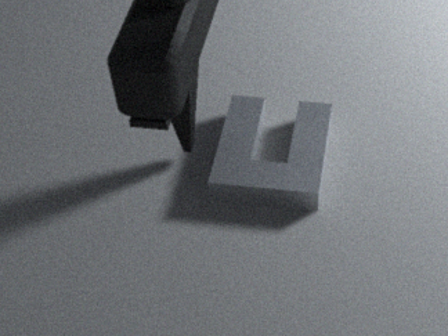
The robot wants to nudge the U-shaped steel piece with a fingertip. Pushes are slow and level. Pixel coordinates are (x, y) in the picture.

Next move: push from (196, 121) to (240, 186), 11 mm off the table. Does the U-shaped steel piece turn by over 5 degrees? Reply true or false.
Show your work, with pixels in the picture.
In the picture, it goes mostly down.
The center of mass is at (272, 154).
The push's line passes left of the center of mass.
Pushing down, left of the center of mass, turns it counterclockwise.
Answer: true
